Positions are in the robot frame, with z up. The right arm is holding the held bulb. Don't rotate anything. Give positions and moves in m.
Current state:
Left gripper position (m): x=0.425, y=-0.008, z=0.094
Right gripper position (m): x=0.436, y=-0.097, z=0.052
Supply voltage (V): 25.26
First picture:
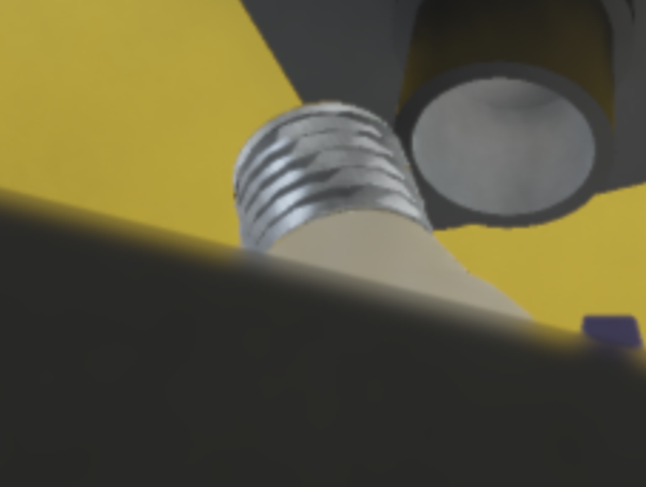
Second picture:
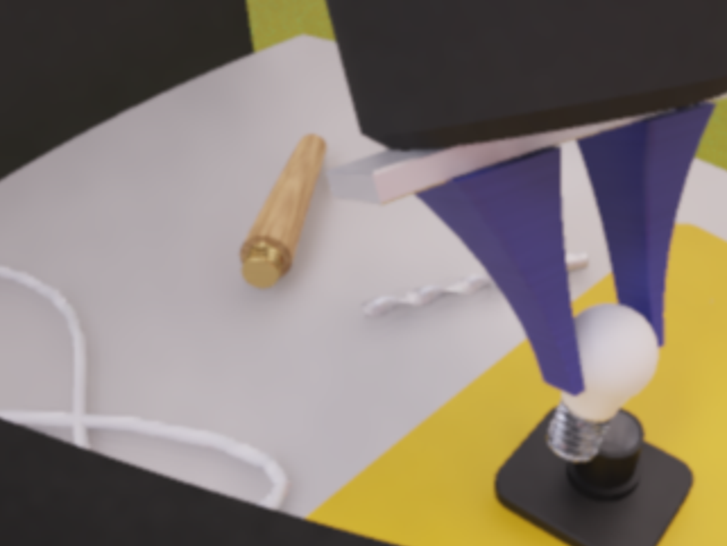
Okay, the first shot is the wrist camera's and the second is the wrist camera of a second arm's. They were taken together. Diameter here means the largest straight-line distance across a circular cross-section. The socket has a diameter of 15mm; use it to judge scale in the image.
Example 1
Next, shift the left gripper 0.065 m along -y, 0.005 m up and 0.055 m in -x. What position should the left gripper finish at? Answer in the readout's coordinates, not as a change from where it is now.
x=0.370, y=-0.073, z=0.099
